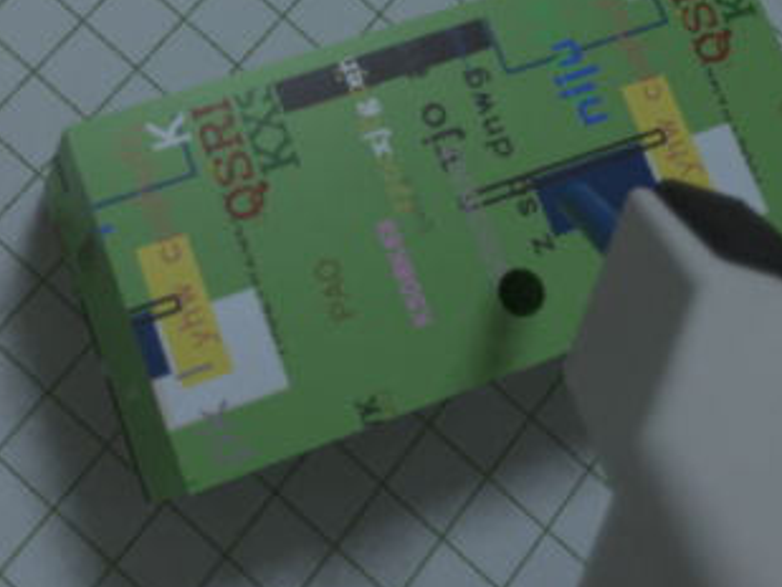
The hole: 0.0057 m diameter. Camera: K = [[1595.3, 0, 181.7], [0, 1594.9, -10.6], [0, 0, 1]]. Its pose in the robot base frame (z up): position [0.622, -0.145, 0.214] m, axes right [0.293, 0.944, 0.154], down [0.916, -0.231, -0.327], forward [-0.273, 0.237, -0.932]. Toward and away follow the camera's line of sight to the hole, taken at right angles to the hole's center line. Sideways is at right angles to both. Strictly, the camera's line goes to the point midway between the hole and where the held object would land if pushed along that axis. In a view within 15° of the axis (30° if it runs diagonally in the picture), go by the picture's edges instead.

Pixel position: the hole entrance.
(521, 292)

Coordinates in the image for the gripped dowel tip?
(575, 199)

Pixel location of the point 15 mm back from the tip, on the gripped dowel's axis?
(607, 232)

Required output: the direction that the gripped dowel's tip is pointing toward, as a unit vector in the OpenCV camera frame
[0.03, -0.09, 1.00]

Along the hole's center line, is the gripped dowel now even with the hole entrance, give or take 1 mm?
No

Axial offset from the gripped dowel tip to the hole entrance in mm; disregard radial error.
15.8 mm

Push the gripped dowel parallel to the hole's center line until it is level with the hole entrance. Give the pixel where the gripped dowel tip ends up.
(523, 226)

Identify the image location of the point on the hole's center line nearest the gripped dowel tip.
(573, 270)

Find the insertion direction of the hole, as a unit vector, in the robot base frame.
[0.00, 0.00, -1.00]

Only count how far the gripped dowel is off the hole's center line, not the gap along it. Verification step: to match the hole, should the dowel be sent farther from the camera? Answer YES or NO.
NO

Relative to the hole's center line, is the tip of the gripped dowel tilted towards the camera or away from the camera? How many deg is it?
Away, 20 degrees

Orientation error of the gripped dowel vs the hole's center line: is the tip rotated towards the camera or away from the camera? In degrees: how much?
Away, 20 degrees

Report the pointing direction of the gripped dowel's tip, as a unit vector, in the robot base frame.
[-0.34, 0.28, -0.90]

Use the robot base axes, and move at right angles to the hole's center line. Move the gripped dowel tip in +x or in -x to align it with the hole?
+x

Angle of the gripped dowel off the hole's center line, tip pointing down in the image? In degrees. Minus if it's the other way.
-17

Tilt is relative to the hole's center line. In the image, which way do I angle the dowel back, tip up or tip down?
Tip down
